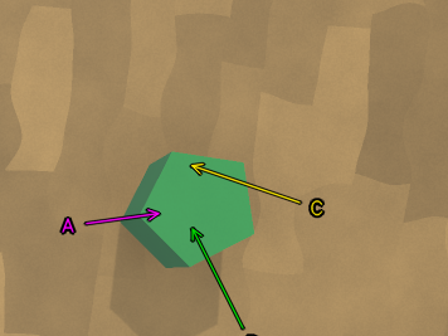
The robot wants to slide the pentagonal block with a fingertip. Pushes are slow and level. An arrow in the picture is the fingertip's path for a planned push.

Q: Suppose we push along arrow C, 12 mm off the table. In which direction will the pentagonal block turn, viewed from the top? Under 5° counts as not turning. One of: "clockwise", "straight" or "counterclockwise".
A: counterclockwise
